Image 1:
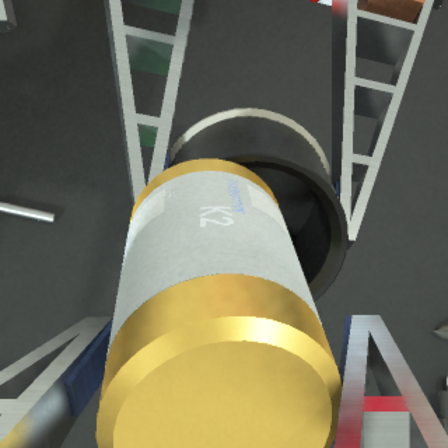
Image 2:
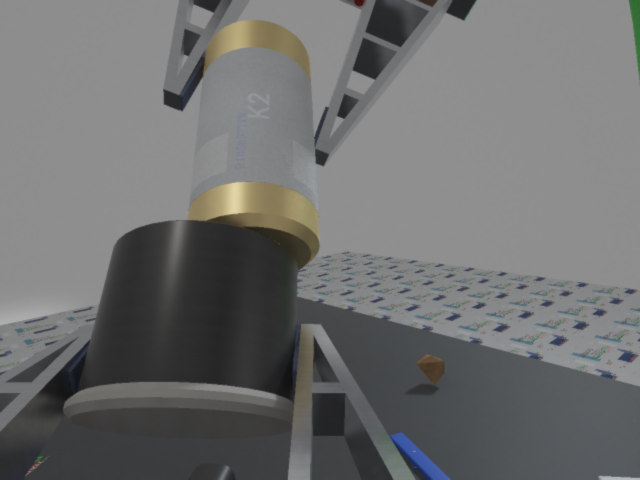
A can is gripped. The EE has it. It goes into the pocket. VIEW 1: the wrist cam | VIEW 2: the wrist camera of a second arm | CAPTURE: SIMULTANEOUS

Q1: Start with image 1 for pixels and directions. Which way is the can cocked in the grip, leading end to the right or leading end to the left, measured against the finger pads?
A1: left

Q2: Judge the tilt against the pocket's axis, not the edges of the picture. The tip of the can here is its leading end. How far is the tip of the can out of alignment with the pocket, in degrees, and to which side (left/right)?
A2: 2.8 degrees, left

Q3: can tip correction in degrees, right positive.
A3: 2.8

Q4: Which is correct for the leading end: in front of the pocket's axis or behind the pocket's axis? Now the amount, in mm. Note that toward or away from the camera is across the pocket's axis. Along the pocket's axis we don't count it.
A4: in front, 5.8 mm

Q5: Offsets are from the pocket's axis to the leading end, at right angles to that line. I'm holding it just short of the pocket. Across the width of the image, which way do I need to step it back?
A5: To the right.
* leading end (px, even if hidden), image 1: x=207, y=223
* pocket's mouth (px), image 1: x=255, y=244
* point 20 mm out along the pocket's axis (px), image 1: x=261, y=289
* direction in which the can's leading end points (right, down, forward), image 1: [-0.29, -0.36, 0.89]
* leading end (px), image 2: x=253, y=256
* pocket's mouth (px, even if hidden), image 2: x=208, y=266
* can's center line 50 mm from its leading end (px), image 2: x=257, y=95
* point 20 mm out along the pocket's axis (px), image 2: x=218, y=194
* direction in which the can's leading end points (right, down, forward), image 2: [0.05, 0.87, -0.49]
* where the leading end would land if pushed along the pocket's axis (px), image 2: x=253, y=259
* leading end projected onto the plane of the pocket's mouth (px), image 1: x=207, y=222

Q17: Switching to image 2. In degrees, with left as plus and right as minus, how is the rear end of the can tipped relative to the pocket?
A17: +2.8°

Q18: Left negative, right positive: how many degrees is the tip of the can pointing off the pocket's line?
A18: 2.8°

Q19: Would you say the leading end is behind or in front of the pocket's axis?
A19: in front

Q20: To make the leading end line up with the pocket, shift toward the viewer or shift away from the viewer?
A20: away
